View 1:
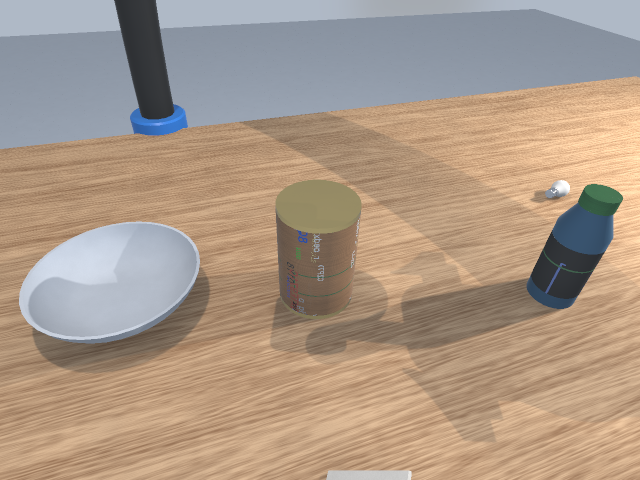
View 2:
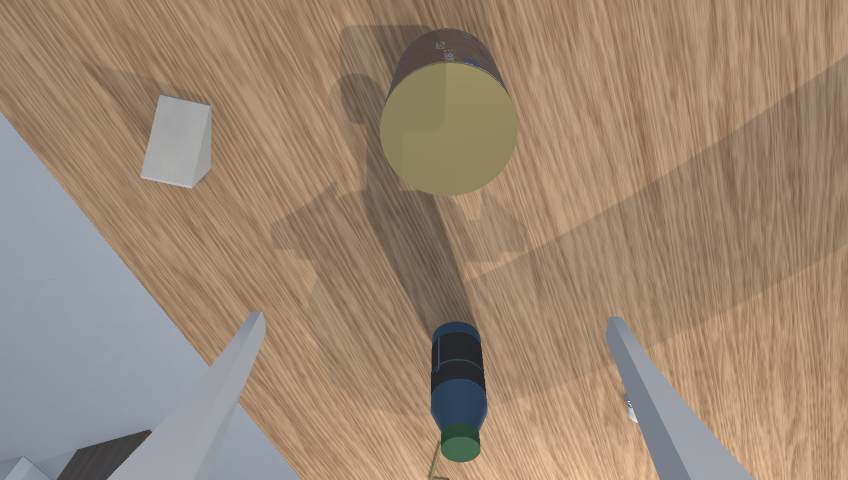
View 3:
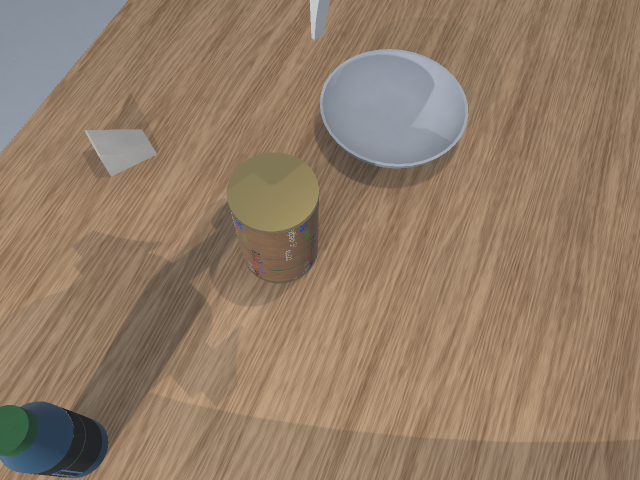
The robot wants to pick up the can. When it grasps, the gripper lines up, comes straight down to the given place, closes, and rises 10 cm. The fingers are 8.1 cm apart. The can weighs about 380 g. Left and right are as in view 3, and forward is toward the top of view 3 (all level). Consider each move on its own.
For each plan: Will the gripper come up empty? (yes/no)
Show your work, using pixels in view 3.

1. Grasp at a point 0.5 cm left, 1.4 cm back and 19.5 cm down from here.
Open fingertips: (242, 174) and (308, 234)
Their height above the table: 8.8 cm
Way in: clear.
The fingers overlap it by 2.2 cm from their tips.
Width at the pads: 7.3 cm
Once gripped, the pads press on it head-on.
Weight: about 380 g
Center of mass: (277, 222), 0.1 cm horizontally from the middle of where it's gripped
The pads can hold that.
Answer: no

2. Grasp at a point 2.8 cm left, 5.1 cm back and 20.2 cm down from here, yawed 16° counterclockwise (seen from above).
Open fingertips: (204, 226) and (288, 268)
Their height above the table: 8.1 cm
Way in: clear.
Between the pads: nothing. They close 0.3 cm to the side of it.
Answer: yes
